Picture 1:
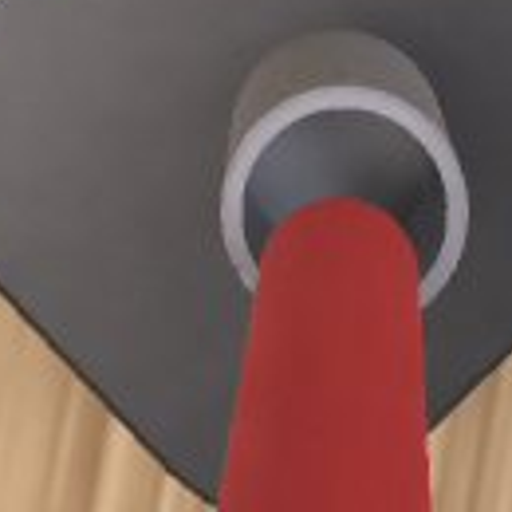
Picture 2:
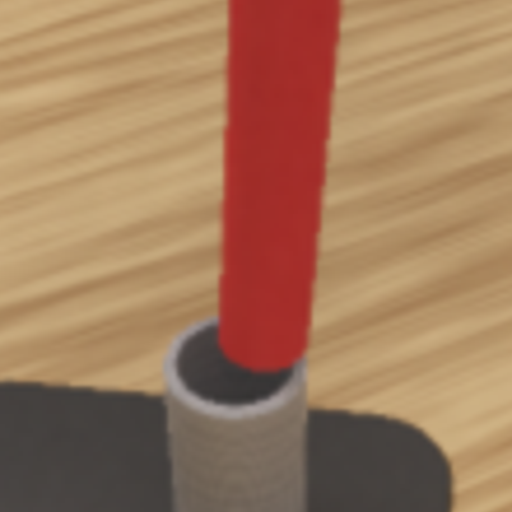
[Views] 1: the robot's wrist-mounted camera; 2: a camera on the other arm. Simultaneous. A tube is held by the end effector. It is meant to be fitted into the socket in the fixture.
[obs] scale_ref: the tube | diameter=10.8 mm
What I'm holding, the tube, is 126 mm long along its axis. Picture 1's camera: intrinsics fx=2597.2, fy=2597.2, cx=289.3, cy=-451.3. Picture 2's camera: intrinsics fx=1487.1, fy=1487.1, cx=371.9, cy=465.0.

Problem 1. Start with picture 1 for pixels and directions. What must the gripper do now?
Tilt the tube's tail end 2 degrees to the right and 2 degrees toward the top of the picture, pivoting on its tip. Shift the tube 3.9 mm toward the top of the picture. Then slide it straight in.
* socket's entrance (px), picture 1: (344, 211)
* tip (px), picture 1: (338, 277)
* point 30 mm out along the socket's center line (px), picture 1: (355, 318)
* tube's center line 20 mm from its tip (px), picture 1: (333, 366)
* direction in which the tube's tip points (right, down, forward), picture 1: [0.04, 0.01, 1.00]
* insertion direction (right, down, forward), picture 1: [0.00, 0.05, 1.00]
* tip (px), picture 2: (263, 337)
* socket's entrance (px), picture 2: (235, 362)
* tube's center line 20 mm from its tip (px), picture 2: (272, 205)
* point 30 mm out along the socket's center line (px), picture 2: (229, 157)
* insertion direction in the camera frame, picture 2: [-0.05, 0.65, 0.76]
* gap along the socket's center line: 2.0 mm
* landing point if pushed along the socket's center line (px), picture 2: (264, 349)
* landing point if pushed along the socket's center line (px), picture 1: (338, 270)
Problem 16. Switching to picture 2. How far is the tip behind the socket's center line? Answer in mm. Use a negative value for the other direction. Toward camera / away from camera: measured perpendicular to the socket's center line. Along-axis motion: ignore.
+2.1
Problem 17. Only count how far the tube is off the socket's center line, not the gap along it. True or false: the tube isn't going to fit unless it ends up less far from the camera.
True
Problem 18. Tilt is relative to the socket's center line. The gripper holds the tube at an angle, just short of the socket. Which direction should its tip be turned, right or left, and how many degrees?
Right, 3 degrees
